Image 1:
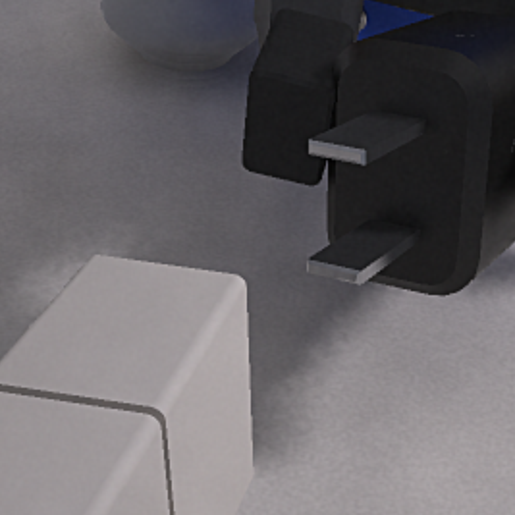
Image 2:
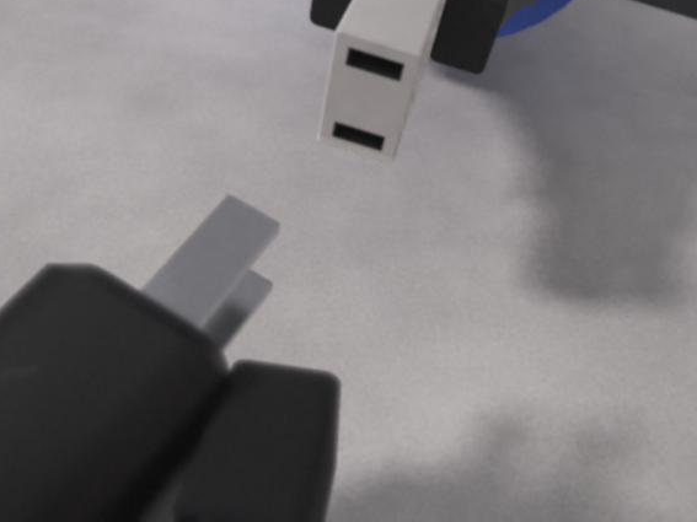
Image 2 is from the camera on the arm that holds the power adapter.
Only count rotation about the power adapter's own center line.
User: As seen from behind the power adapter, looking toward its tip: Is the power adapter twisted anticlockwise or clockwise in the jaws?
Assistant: Clockwise
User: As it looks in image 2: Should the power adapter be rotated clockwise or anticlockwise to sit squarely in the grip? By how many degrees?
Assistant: Anticlockwise, 10 degrees
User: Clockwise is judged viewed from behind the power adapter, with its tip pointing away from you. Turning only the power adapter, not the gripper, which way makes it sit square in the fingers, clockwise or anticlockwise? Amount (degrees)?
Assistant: Anticlockwise, 10 degrees
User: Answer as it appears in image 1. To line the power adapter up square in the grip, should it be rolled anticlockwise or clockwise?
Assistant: Clockwise
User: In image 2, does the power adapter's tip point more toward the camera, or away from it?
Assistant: Away
